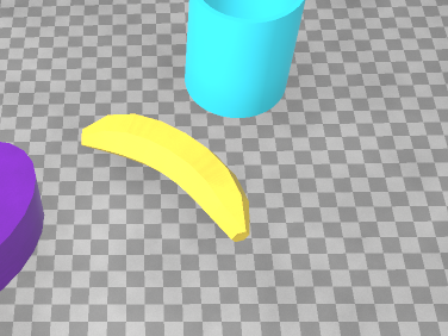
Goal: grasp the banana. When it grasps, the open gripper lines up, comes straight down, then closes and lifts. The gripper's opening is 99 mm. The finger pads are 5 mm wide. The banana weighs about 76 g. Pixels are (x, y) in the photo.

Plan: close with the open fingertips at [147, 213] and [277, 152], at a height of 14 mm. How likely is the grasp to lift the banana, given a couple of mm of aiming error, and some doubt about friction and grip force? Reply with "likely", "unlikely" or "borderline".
borderline
